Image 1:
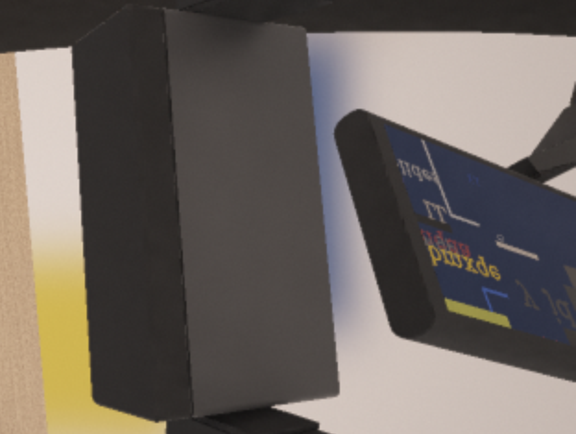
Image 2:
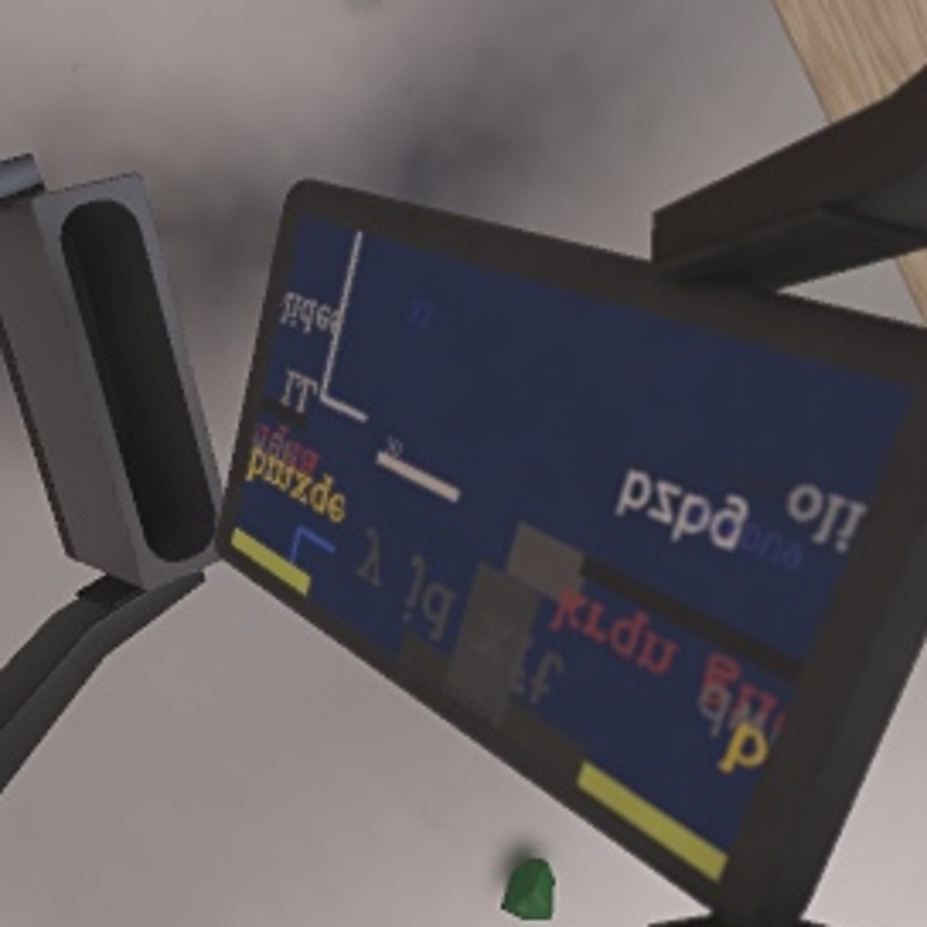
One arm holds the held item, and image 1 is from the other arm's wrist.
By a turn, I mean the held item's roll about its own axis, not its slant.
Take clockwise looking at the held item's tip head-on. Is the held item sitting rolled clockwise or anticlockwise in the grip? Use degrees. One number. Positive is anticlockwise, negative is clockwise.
-2
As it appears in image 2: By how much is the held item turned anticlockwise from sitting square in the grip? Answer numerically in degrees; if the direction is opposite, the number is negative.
+2
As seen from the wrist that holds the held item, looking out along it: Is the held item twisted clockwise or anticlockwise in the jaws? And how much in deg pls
2° anticlockwise
